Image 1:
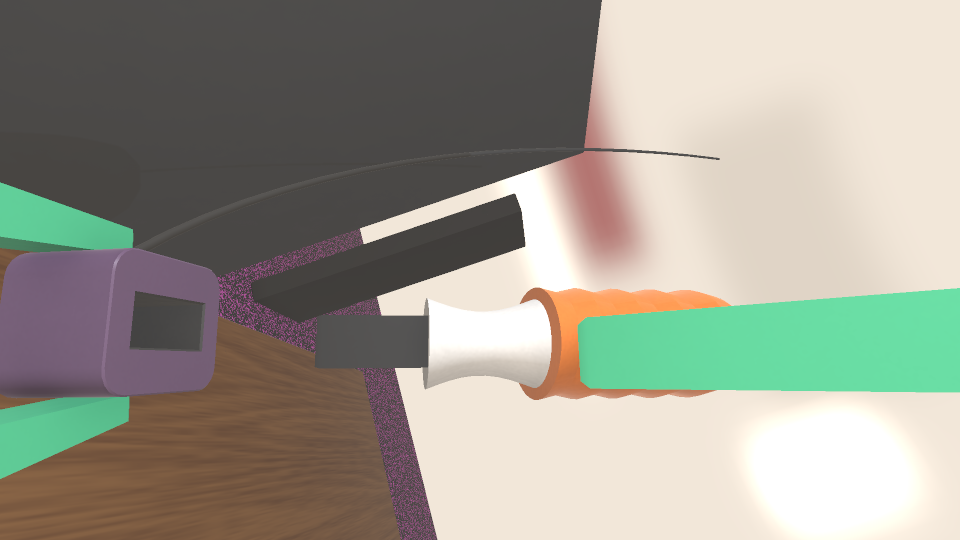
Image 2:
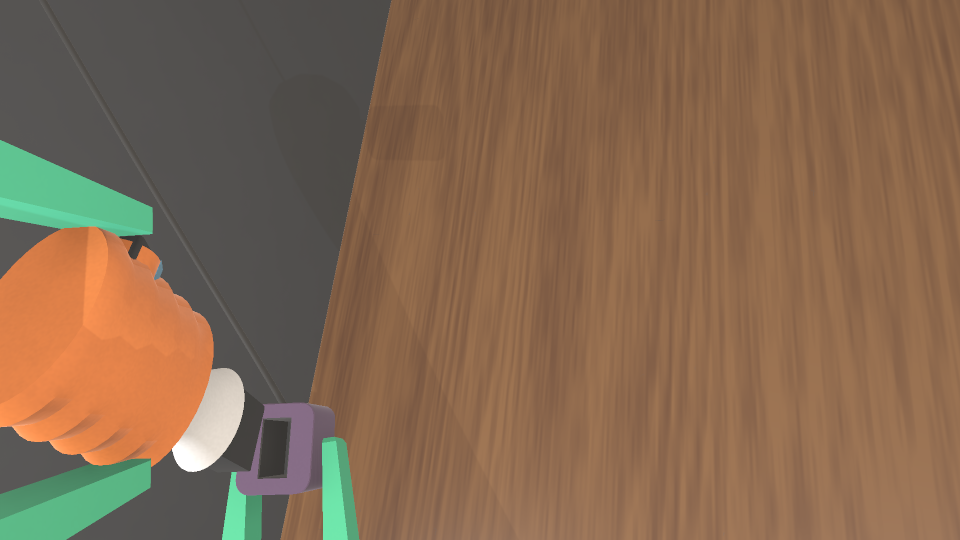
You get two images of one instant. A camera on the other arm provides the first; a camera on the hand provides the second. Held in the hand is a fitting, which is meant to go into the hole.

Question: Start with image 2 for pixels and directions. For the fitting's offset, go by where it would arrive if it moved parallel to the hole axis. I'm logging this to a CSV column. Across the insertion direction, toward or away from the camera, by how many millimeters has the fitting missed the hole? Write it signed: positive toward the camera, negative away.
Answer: 4.3
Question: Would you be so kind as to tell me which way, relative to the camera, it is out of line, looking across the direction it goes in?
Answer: Toward the camera
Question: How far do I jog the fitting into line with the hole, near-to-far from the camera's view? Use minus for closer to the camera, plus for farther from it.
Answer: +4.3 mm
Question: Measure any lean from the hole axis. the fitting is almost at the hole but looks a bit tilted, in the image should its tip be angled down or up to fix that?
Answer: its tip should be angled up.
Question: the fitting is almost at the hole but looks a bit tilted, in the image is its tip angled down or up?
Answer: its tip is angled down.
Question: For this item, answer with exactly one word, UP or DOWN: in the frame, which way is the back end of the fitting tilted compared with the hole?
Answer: UP
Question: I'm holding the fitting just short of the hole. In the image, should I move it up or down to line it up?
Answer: down
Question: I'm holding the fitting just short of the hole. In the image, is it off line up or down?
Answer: up
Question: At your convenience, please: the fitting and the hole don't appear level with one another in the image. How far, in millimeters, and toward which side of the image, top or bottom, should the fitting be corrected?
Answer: Toward the bottom, 2.6 mm
